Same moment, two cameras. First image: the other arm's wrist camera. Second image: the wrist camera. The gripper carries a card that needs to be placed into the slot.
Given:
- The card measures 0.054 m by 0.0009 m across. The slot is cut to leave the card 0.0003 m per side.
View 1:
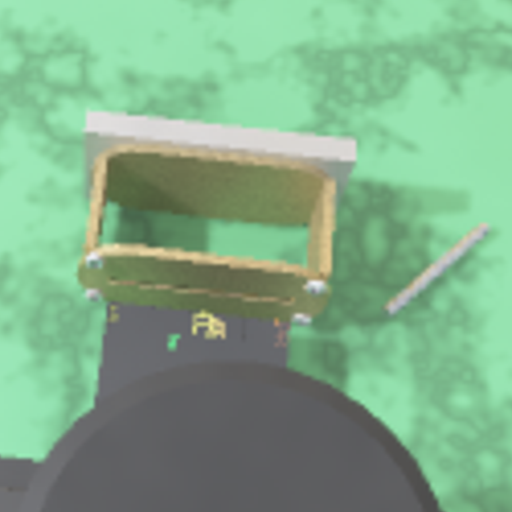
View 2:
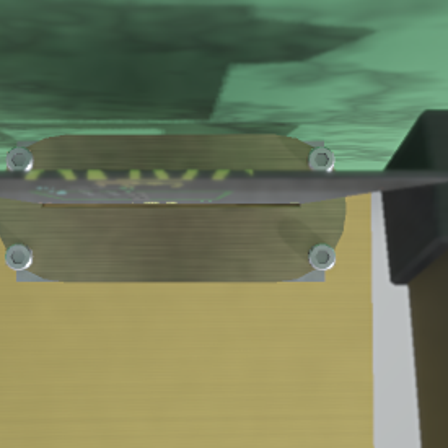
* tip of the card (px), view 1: (198, 312)
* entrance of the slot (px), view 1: (200, 291)
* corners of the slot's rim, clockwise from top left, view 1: (112, 279), (290, 300), (289, 302), (112, 282)
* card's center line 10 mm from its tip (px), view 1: (195, 342)
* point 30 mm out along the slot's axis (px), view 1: (191, 383)
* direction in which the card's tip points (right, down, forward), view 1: [0.13, -0.92, 0.36]
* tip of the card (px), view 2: (171, 201)
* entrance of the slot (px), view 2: (171, 202)
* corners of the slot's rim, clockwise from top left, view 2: (46, 198), (296, 198), (296, 205), (46, 205)
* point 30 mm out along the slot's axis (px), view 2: (171, 197)
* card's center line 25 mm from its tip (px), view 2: (171, 196)
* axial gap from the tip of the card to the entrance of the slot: 7 mm
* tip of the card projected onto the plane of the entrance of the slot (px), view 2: (171, 202)
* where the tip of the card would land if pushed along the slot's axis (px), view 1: (200, 291)

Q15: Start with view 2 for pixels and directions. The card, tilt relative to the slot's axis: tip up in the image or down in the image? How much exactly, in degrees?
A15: 0.0°
